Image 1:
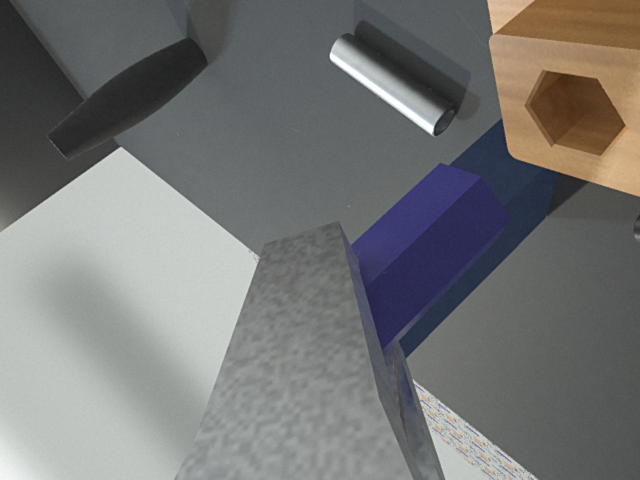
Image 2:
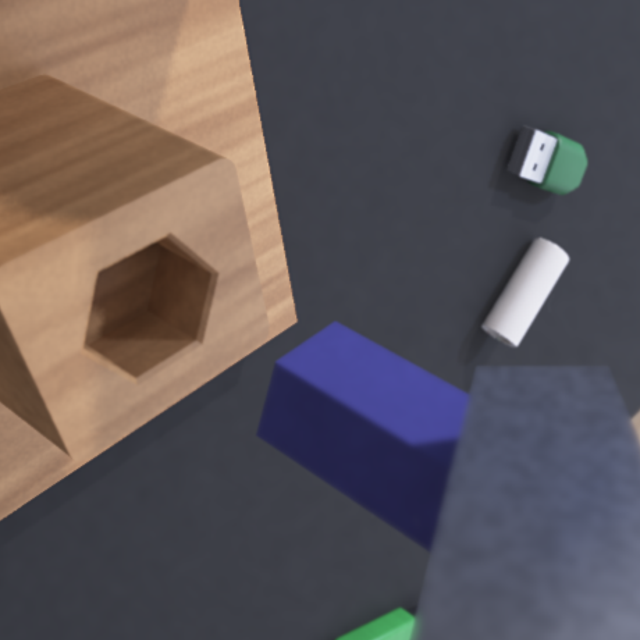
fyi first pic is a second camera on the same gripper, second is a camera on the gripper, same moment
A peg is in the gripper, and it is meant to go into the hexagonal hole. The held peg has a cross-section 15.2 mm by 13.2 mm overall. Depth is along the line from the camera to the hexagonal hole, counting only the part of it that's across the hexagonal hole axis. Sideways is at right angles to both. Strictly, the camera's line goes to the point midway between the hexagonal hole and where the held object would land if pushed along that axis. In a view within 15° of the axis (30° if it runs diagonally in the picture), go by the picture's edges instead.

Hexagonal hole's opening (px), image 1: (572, 116)
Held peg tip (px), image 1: (468, 202)
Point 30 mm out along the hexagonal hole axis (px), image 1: (448, 233)
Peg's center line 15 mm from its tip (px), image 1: (402, 267)
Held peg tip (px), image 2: (315, 392)
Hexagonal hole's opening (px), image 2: (153, 311)
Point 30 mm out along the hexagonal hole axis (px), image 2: (352, 432)
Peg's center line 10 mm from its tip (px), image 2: (389, 437)
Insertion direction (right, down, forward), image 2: [-0.80, -0.42, 0.43]
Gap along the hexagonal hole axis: 23 mm
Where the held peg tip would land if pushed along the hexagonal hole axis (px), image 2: (166, 302)
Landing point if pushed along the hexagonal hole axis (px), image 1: (562, 114)
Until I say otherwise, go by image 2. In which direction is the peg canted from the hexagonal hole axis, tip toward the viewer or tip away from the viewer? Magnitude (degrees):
Away, 1°
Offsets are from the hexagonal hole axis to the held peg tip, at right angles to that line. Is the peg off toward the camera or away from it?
away
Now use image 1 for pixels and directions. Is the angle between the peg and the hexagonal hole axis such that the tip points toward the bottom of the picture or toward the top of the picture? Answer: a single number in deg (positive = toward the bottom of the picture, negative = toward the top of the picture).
-1
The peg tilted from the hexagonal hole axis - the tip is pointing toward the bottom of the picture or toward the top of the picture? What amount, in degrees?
Up, 1°
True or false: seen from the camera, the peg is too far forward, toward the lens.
False
